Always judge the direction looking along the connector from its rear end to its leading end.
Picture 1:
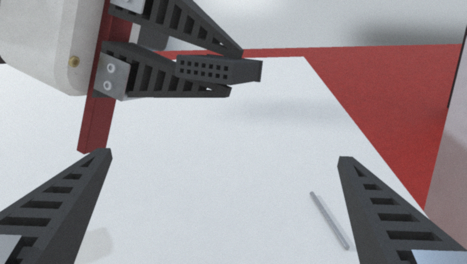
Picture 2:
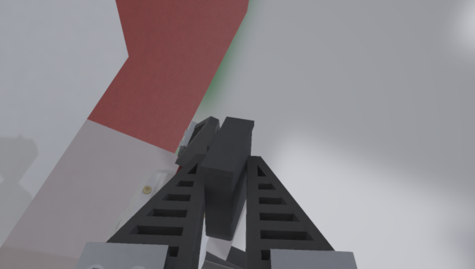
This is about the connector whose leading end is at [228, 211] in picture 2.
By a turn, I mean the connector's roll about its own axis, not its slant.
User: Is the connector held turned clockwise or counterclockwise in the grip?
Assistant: Clockwise
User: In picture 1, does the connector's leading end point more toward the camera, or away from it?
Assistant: Toward
